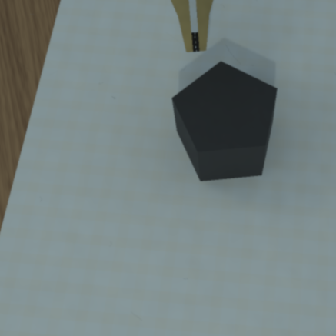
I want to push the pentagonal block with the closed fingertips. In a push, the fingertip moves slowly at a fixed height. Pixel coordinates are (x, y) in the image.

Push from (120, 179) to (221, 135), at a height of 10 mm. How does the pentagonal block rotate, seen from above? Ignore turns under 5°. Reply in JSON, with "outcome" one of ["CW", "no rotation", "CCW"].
{"outcome": "no rotation"}

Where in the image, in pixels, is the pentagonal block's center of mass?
(226, 125)

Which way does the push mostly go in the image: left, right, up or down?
right
